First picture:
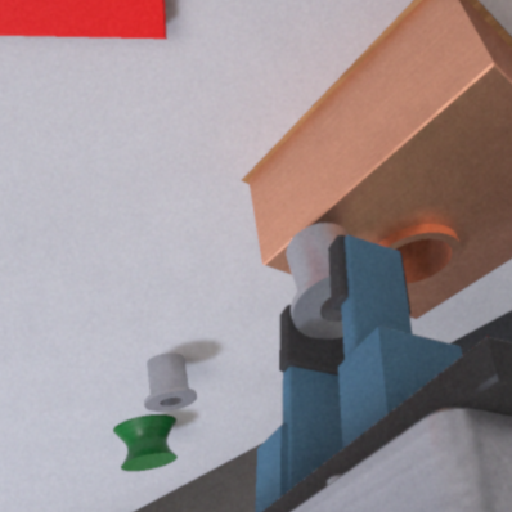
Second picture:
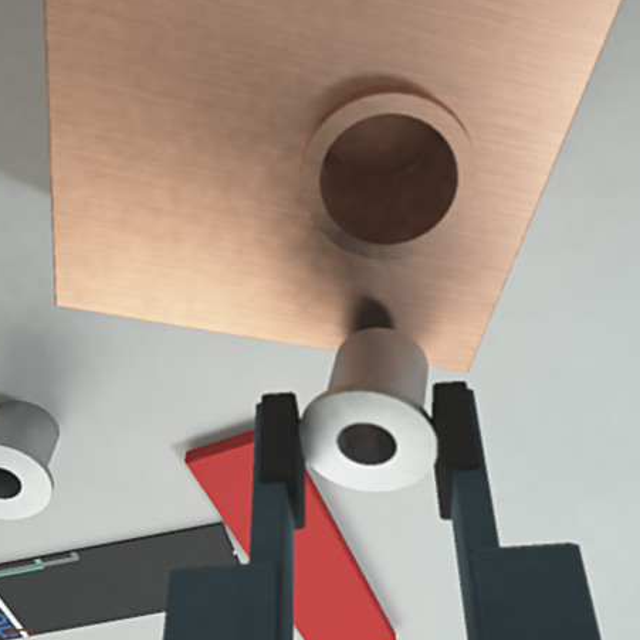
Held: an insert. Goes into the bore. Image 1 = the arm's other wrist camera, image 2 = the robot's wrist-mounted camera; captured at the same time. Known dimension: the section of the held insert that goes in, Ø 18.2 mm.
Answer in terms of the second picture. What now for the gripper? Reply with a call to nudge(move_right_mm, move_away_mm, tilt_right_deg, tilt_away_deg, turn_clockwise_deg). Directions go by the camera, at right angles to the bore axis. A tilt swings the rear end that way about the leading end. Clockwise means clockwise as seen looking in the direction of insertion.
nudge(4.7, -35.7, 10, 0, 0)
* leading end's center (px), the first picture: [319, 248]
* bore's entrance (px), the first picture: [415, 262]
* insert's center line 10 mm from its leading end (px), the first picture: [328, 274]
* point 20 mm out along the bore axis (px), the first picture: [434, 317]
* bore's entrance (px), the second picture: [389, 183]
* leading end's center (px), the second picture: [381, 365]
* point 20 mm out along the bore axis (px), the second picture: [397, 245]
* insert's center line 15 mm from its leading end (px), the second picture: [371, 418]
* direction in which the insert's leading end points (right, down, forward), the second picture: [0.13, -0.70, 0.71]
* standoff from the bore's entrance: 3 mm
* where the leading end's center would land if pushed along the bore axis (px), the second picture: [380, 356]
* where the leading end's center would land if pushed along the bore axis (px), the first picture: [317, 240]
